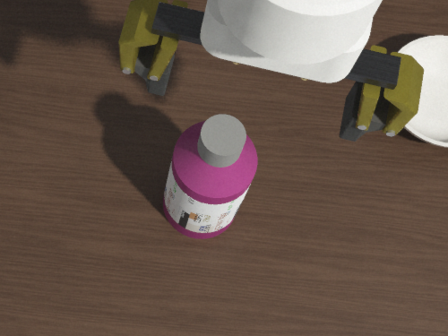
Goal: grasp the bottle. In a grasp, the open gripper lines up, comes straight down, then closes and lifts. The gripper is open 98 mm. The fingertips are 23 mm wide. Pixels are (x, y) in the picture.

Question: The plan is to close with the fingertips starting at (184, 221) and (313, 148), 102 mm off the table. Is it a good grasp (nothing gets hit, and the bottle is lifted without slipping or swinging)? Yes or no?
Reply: No
